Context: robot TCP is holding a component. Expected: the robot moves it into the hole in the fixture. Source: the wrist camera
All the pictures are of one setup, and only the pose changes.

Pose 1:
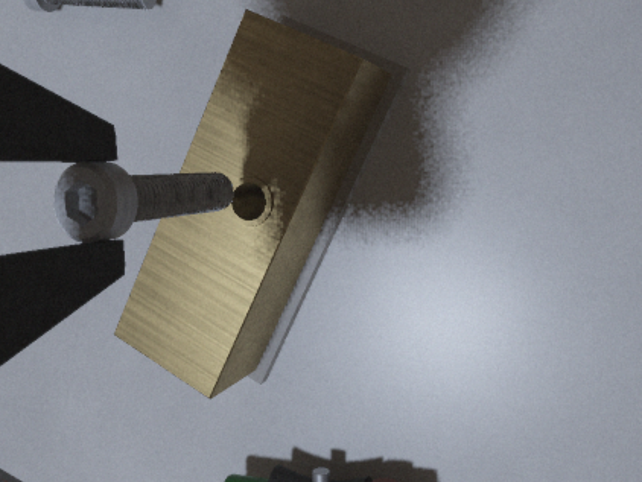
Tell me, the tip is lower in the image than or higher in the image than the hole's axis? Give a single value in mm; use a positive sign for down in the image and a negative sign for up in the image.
-3.3

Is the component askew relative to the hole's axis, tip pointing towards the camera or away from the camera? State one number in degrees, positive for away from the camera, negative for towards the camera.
-3.1

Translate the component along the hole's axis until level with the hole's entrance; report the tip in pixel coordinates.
(247, 189)

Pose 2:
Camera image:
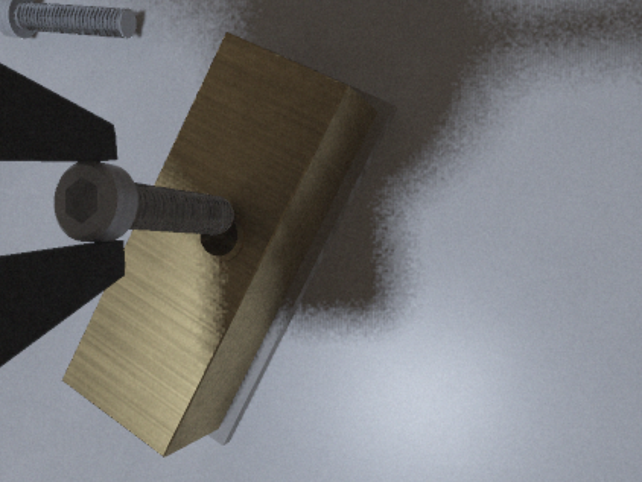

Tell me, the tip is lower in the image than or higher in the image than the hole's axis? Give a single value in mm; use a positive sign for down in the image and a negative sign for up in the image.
-5.0

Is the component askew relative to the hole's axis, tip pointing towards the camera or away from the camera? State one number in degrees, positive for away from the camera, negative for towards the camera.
-4.6

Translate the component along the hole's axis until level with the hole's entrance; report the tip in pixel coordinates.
(219, 215)

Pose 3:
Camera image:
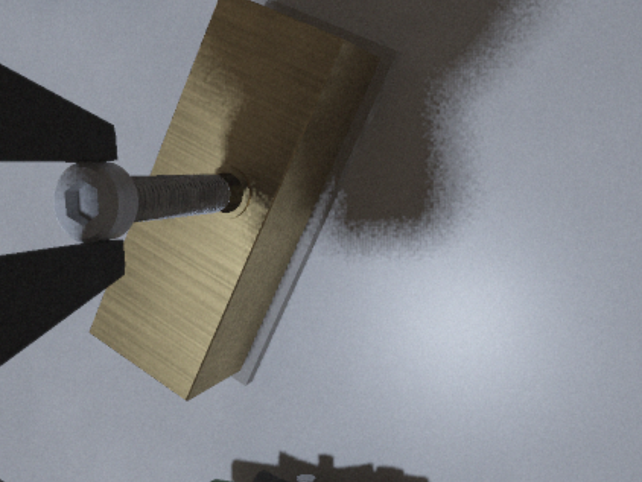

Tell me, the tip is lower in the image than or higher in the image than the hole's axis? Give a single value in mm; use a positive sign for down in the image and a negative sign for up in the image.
0.0

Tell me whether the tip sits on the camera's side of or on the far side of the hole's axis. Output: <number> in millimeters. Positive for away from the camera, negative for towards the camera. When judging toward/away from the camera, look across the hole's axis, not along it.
0.0

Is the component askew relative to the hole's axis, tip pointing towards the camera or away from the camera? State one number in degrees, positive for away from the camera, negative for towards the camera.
0.0

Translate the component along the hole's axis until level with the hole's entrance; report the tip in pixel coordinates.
(225, 192)

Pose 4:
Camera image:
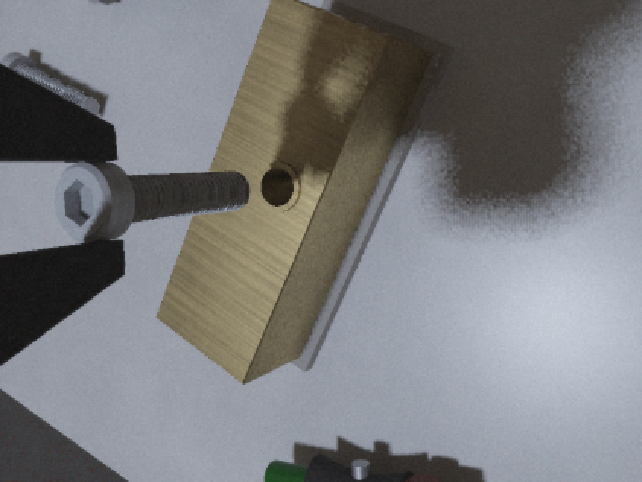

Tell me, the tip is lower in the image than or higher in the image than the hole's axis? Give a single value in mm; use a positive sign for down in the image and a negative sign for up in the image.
+0.1

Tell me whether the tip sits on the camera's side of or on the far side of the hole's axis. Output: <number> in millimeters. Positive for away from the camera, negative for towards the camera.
-0.1

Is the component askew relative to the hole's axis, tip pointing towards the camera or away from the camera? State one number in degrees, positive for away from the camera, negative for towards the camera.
+0.1

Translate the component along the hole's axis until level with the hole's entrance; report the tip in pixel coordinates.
(277, 187)

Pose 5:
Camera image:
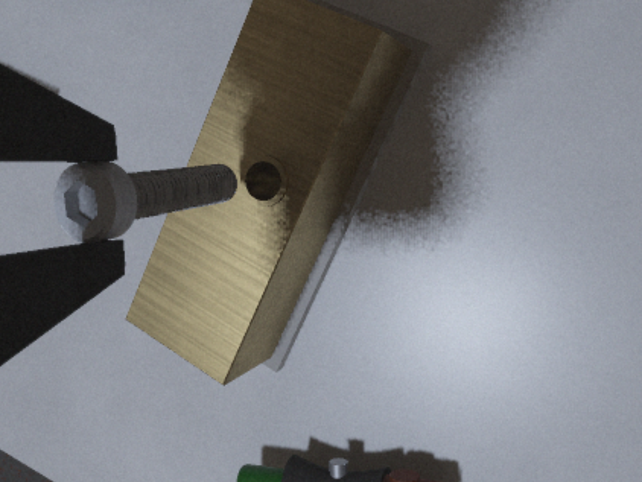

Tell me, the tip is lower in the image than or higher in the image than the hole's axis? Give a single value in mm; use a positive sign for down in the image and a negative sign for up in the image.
+0.1

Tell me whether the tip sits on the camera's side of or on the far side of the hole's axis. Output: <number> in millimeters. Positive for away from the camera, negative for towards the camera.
+4.9

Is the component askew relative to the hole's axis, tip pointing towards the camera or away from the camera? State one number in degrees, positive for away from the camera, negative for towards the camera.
-3.0

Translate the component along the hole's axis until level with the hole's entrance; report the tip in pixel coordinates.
(246, 182)

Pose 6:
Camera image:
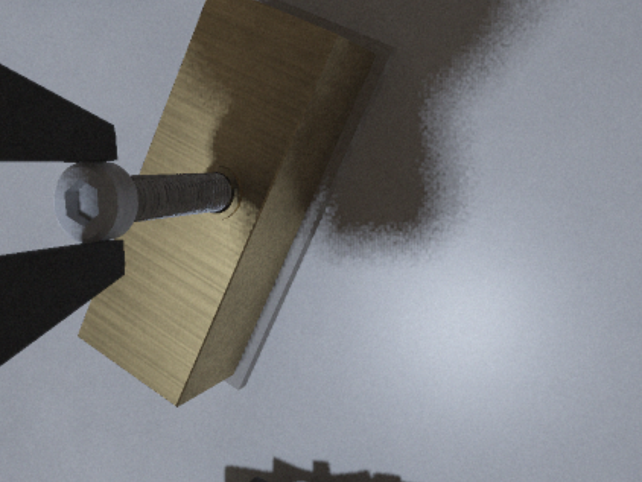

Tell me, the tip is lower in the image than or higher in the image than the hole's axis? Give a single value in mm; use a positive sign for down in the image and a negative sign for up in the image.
-0.2

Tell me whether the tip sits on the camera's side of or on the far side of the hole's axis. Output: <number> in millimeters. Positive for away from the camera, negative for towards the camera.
0.0

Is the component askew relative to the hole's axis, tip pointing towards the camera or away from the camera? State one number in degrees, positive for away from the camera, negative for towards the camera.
-0.3

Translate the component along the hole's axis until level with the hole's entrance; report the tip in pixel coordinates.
(215, 192)

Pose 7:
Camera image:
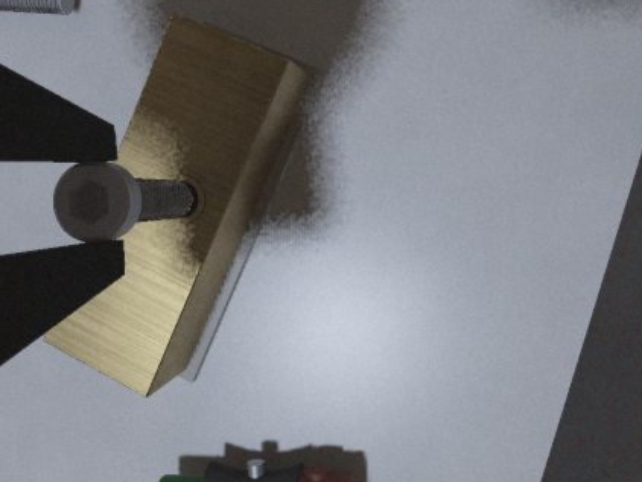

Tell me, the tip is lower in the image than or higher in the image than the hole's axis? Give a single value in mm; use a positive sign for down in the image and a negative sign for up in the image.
-0.2

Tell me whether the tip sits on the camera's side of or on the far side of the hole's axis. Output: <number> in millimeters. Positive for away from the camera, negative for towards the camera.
-4.9

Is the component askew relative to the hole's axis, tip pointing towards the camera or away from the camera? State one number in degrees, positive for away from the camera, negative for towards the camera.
+3.4

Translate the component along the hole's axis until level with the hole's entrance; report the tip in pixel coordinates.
(197, 197)

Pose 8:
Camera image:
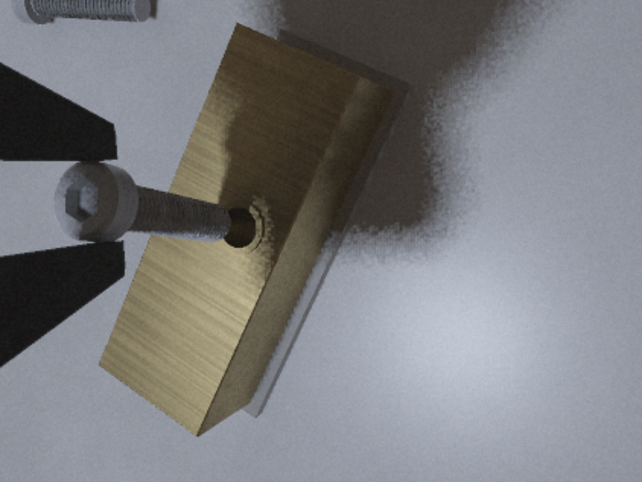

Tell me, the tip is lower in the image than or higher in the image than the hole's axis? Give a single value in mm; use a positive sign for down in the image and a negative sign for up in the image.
-2.0

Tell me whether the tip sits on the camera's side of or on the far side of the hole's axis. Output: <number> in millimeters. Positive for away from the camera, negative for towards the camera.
+3.3

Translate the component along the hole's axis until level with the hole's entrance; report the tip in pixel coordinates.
(226, 221)
